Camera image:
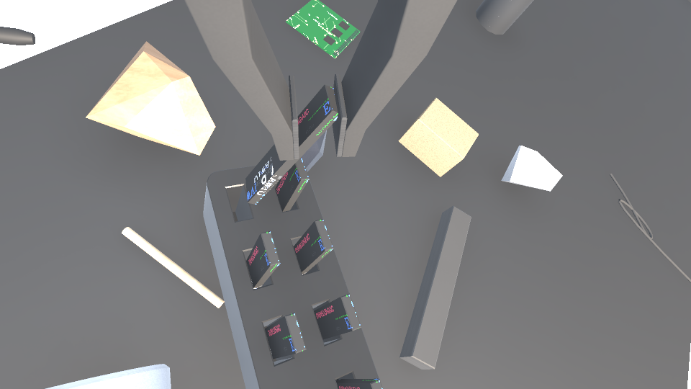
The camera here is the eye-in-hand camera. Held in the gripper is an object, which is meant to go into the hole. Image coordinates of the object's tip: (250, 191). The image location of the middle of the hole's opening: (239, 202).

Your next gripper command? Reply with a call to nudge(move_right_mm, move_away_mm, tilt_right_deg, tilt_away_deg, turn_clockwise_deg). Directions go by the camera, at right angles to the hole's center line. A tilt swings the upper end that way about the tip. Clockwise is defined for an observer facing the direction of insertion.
nudge(-3.3, -2.8, -15, -14, -13)
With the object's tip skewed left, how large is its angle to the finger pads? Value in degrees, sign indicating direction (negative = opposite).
+34
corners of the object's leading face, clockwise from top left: (245, 179), (252, 181), (254, 204), (248, 202)
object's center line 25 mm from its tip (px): (275, 163)
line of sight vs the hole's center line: 24°
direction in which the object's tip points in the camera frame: [-0.61, 0.51, 0.60]
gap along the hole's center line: 10.1 mm
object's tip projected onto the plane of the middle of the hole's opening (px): (247, 199)
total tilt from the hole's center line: 20°
